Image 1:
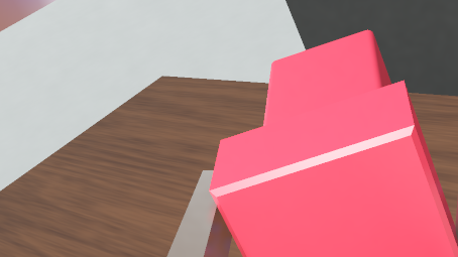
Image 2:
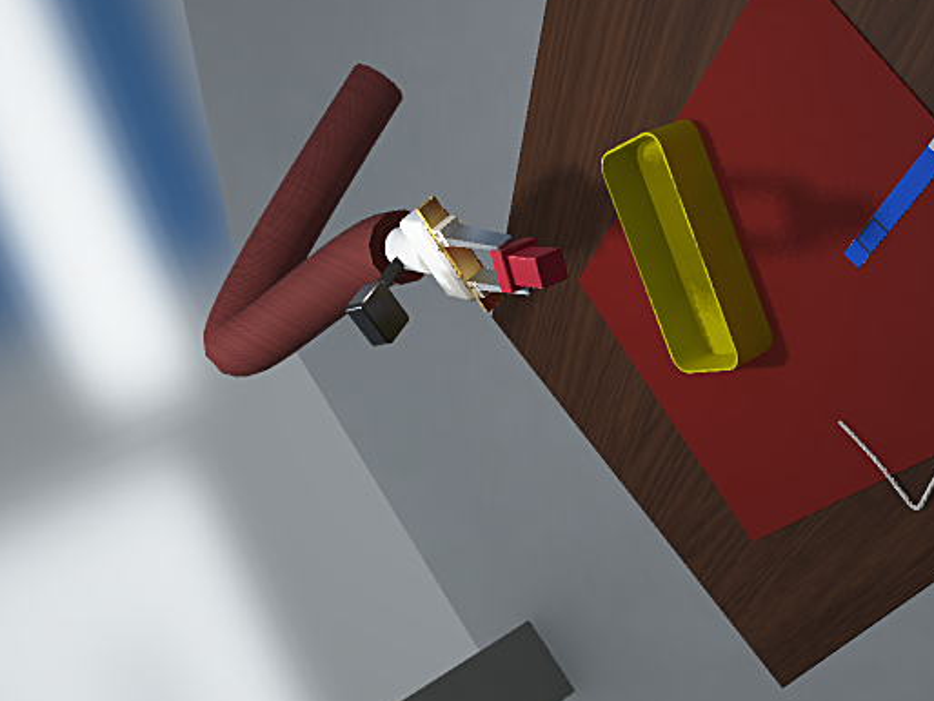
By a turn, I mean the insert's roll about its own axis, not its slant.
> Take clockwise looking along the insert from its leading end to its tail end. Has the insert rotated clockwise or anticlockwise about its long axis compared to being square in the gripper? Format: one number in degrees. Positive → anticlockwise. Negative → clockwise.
-19

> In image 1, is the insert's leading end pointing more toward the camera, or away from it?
away
